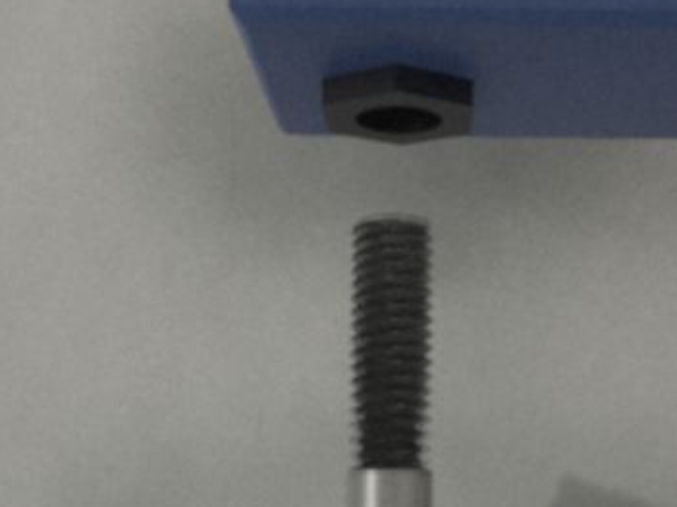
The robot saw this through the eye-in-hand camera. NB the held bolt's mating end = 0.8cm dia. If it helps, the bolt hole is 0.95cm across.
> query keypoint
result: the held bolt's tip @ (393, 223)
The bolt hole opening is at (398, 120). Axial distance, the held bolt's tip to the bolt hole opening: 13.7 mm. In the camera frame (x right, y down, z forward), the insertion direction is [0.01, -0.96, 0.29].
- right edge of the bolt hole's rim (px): (442, 121)
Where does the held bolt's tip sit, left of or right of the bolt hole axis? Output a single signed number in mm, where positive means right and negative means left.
-0.4
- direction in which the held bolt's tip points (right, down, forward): [0.00, -0.96, 0.29]
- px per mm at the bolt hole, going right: 9.3
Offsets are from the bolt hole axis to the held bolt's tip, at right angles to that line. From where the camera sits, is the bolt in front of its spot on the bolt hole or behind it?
in front
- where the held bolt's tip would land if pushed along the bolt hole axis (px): (395, 88)
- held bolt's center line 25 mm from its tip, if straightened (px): (387, 497)
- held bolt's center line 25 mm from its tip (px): (389, 497)
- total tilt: 0 degrees
